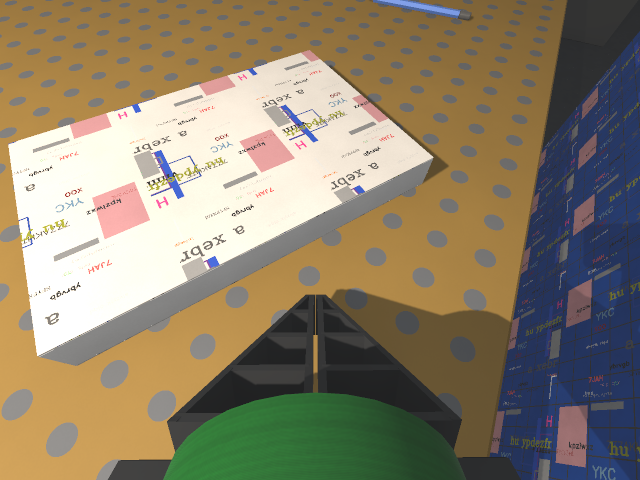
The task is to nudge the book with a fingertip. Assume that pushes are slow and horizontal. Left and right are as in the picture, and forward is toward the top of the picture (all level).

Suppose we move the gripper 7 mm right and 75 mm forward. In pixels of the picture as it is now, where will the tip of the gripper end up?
(328, 185)

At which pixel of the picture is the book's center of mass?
(225, 164)

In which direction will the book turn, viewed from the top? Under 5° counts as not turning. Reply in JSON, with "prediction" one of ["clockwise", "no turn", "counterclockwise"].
{"prediction": "counterclockwise"}

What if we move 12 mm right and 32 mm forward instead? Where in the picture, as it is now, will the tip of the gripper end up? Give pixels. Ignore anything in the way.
(338, 246)

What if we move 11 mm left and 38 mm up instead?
(284, 268)
